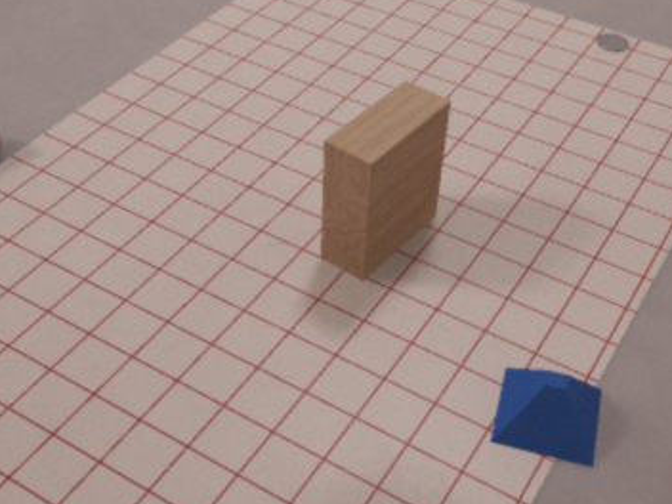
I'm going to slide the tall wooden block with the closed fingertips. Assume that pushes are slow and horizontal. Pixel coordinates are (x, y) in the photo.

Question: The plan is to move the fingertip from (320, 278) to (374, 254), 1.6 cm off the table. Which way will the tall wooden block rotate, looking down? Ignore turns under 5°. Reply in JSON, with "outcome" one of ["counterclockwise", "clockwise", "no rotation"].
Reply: {"outcome": "counterclockwise"}
